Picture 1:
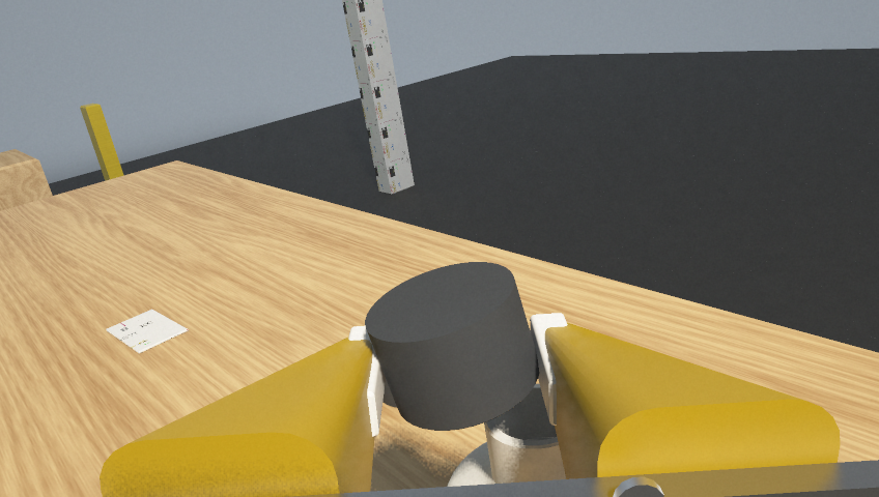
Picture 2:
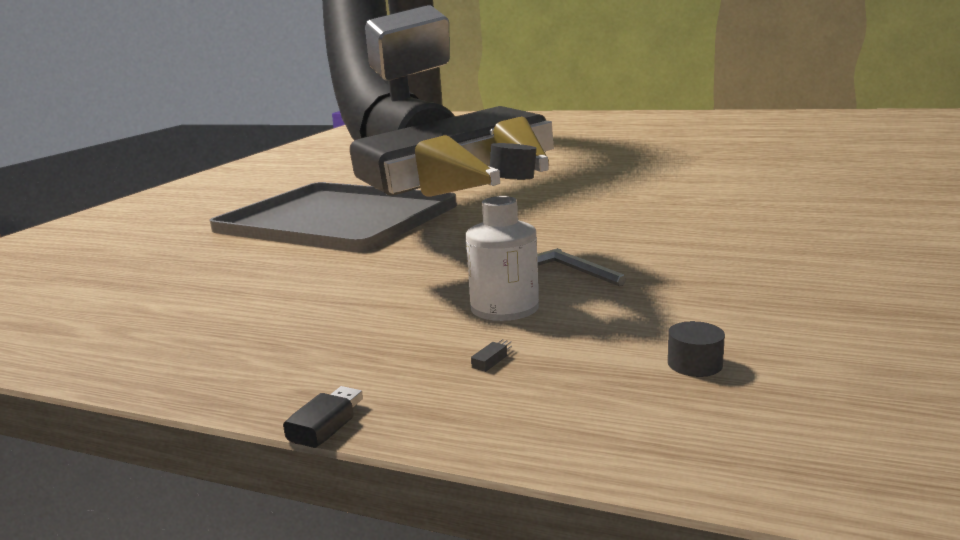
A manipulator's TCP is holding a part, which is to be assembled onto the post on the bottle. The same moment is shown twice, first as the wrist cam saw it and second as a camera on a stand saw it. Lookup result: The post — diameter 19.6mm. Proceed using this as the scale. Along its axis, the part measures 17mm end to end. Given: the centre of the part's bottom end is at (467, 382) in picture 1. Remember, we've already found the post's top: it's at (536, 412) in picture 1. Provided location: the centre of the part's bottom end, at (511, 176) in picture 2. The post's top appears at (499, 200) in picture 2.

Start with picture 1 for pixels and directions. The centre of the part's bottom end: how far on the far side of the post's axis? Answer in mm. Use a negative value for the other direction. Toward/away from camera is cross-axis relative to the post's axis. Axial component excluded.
-5
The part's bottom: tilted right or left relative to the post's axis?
Right
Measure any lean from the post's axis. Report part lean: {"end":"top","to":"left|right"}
{"end":"top","to":"left"}
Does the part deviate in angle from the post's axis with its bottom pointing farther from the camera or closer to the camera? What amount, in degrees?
0°
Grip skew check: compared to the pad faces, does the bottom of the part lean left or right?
Right
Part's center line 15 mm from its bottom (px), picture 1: (442, 308)
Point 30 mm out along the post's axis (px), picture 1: (518, 264)
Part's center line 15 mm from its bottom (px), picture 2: (513, 149)
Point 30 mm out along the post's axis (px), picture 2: (496, 147)
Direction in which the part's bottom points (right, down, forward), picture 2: [-0.07, 0.96, 0.27]
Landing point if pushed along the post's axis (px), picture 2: (512, 195)
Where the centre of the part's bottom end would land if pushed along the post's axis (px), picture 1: (476, 436)
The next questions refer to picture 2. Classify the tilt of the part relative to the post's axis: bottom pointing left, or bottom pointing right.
Left
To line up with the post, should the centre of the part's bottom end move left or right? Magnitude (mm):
Left, 7 mm
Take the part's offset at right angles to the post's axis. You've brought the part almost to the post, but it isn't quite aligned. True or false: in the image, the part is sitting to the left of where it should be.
False
